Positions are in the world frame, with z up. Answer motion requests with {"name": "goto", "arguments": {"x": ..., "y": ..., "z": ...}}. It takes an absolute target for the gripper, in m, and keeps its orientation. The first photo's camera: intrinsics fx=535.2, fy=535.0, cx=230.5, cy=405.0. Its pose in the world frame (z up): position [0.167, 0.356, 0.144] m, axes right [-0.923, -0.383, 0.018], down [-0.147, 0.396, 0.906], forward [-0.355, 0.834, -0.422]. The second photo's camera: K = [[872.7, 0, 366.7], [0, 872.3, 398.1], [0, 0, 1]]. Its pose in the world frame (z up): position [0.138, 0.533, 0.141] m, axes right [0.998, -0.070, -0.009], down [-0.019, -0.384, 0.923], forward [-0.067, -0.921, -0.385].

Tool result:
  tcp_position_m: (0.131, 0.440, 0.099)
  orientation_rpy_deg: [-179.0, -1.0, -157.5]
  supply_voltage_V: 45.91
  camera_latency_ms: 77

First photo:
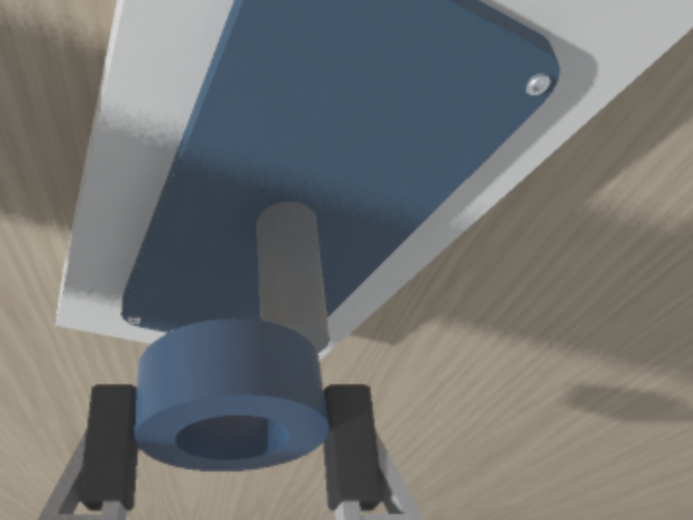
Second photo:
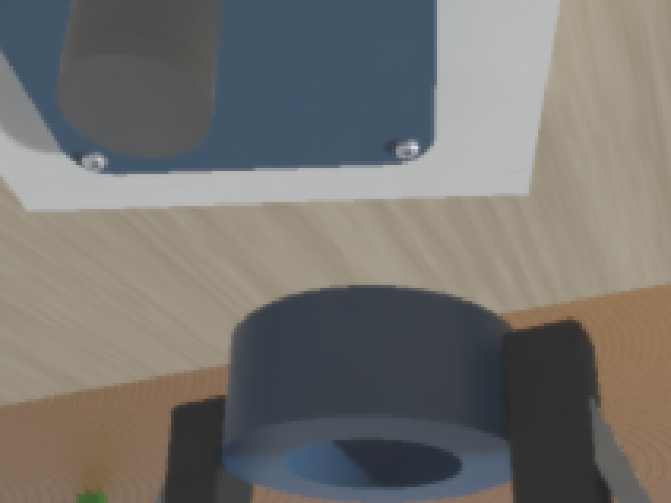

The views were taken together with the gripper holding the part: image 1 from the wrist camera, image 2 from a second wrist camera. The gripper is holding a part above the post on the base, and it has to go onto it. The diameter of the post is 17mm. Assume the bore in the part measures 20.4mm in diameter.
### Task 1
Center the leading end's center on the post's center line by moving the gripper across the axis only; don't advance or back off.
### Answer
{"name": "goto", "arguments": {"x": 0.105, "y": 0.458, "z": 0.099}}
